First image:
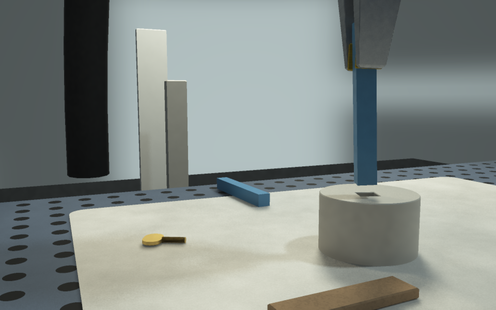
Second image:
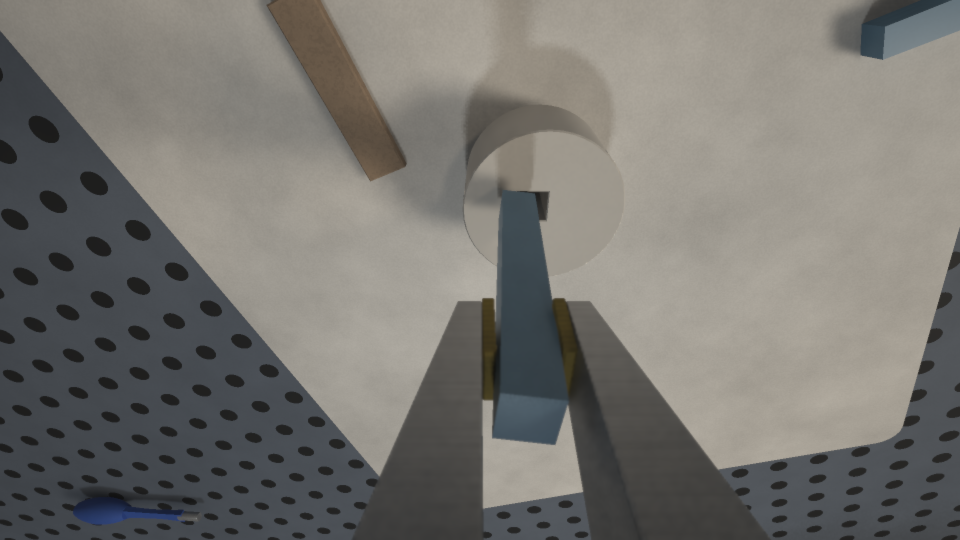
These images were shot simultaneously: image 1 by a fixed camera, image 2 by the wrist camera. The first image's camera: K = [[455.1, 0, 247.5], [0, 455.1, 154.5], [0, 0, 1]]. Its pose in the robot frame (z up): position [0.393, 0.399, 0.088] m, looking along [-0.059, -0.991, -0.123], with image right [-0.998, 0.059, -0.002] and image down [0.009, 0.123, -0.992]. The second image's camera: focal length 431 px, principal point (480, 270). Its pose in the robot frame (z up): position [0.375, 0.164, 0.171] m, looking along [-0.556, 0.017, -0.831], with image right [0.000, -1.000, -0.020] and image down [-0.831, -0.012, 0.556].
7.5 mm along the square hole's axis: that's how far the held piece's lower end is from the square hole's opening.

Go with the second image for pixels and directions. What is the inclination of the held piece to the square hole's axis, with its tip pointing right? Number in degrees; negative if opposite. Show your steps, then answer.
Tip at (516, 206)
50 mm back along its center line: (521, 291)
If it were straight, that would be at (527, 299)
The difference has a component of 4.2 px left
At about 4.34 px/mm, that's 4.2 / 4.34 = 1.0 mm
Its rear end leans asin(1.0 / 50) = 1° that way, so its tip points right
Answer: 1
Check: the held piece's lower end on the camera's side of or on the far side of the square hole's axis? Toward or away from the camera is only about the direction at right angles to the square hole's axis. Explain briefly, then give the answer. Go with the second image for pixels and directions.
The second image: tip at (516, 206), square hole at (531, 206)
The first image: tip at (365, 183), square hole at (367, 194)
Let g be the gap along the axis, d the offset away from the second image's camera, and s the offset to the right in the second image
s ≈ -5.0 mm
In the second image it looks -0.9 mm out along the axis: 0.44 g + 0.9 d + 0.03 s = -0.9
In the first image it looks 6.0 mm out along the axis: 0.98 g + 0.1 d + 0.18 s = 6.0
Solving: g = 7.5 mm, d = -4.5 mm
Answer: camera's side
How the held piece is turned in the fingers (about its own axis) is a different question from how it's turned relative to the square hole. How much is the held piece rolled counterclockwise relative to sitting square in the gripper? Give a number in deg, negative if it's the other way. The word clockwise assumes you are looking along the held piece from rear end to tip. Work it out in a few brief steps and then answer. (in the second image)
Across its tip, its midline runs from (500, 204) to (532, 208)
Square in the fingers, that would run from (500, 206) to (532, 206)
So it's rolled about 6° clockwise
Answer: -6
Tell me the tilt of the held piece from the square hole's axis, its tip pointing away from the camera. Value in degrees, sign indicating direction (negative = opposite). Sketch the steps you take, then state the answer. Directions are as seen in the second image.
Tip at (516, 206)
50 mm back along its center line: (521, 291)
If it were straight, that would be at (527, 299)
The difference has a component of 9.2 px towards the camera
At about 3.45 px/mm, that's 9.2 / 3.45 = 2.7 mm
Its rear end leans asin(2.7 / 50) = 3° that way, so its tip points away from the camera
Answer: 3
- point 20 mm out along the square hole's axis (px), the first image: (368, 159)
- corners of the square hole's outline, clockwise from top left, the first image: (355, 192), (373, 192), (380, 196), (361, 196)
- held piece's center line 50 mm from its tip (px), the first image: (364, 92)
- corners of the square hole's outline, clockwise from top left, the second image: (516, 191), (548, 191), (545, 220), (515, 220)
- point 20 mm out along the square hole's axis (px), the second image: (536, 234)
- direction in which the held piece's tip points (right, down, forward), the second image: [0.05, -0.51, 0.86]
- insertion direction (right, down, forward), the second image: [0.02, -0.56, 0.83]
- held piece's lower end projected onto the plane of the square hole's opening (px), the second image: (515, 197)
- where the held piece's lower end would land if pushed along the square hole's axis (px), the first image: (364, 196)
